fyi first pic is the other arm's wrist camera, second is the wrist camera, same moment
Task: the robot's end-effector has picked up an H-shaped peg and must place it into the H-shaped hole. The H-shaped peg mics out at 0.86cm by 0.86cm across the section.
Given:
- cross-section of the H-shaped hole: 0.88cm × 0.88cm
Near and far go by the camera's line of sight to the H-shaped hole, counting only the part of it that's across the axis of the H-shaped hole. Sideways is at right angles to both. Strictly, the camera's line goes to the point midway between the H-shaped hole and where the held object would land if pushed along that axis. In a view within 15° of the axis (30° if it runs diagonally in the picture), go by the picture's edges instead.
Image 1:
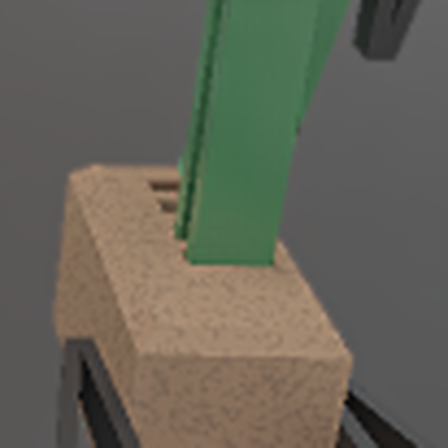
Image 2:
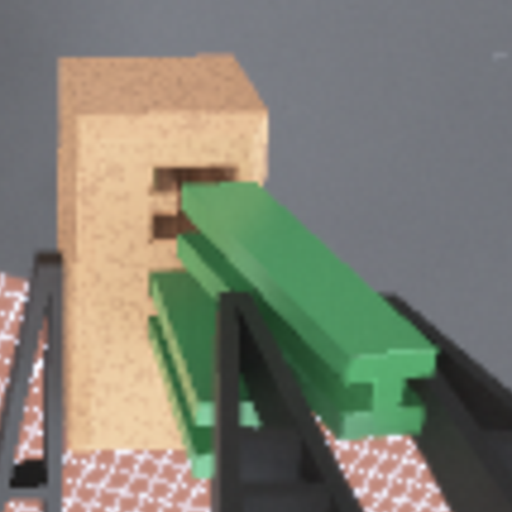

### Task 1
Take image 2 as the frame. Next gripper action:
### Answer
Swing the H-shaped peg's rear end 10 degrees left and 5 degrees to the near side, pivoting on its leading end. Twist it 2 degrees counterclockwise, as seen from its rear end. Shift the H-shaped peg 1.5 mm left and 2.2 mm to the near side. Then push it straight in.
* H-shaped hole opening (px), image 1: [195, 196]
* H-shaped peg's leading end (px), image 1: [219, 193]
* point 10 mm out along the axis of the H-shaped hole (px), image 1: [207, 115]
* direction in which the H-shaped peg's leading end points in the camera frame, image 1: [-0.24, 0.88, 0.42]
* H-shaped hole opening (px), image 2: [193, 204]
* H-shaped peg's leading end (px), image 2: [215, 218]
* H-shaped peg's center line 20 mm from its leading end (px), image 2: [290, 295]
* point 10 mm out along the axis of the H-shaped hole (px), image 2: [209, 241]
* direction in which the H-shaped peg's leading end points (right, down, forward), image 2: [-0.24, -0.34, 0.91]
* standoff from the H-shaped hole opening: 1.0 mm
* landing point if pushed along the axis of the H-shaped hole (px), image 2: [213, 214]
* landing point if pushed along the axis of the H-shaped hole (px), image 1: [217, 201]
